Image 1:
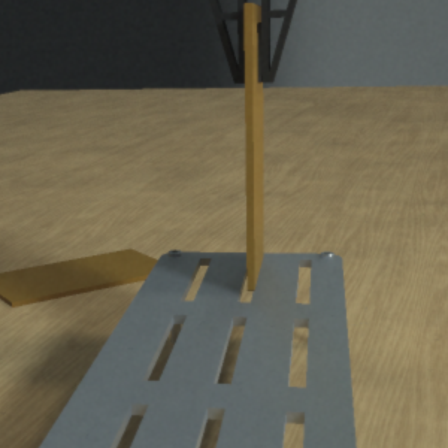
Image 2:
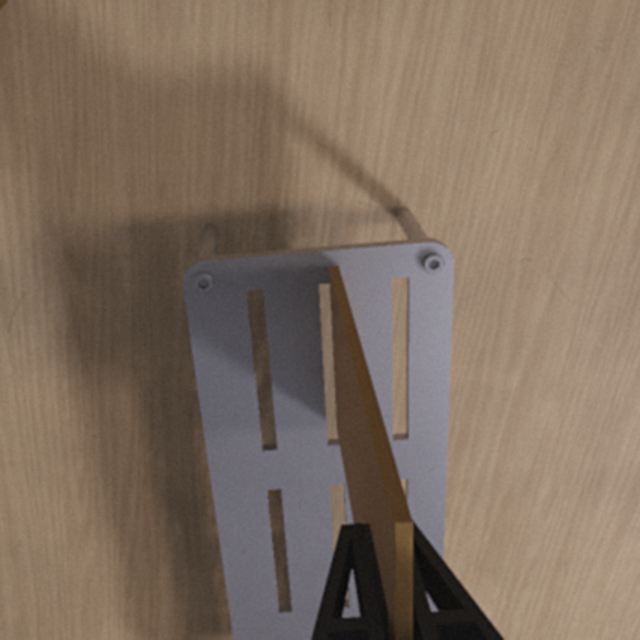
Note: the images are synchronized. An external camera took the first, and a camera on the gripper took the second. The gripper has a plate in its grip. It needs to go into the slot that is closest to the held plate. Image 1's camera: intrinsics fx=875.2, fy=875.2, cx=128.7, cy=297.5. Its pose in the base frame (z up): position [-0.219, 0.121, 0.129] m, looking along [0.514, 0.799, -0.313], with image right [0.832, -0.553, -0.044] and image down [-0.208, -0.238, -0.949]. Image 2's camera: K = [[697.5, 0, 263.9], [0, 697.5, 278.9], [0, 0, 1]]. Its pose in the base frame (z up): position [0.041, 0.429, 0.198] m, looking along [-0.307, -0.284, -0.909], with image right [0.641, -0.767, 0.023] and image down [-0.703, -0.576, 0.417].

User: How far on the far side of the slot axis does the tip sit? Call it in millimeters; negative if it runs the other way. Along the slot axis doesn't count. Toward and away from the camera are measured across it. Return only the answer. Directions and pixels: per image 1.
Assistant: 6

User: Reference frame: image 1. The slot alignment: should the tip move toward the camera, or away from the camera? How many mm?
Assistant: toward, 6 mm

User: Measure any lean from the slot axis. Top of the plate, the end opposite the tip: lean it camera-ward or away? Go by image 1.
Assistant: Camera-ward

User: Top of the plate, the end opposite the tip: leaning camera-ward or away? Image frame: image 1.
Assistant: Away

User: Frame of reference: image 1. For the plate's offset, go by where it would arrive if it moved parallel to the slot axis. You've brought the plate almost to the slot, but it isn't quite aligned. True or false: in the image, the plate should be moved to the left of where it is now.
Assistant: True

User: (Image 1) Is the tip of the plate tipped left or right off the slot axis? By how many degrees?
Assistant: right, 0.5°
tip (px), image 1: (256, 271)
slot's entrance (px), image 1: (250, 278)
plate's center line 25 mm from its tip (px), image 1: (255, 203)
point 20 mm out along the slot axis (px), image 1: (249, 223)
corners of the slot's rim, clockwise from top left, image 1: (249, 258), (261, 259), (250, 302), (237, 301)
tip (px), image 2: (337, 351)
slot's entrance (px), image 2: (331, 369)
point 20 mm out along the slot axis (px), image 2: (340, 412)
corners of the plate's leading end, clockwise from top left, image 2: (328, 265), (338, 264), (345, 428), (336, 428)
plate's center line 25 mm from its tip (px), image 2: (348, 403)
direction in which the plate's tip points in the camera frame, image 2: [-0.01, -0.39, 0.92]
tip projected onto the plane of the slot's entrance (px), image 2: (337, 349)
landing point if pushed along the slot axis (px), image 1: (256, 274)
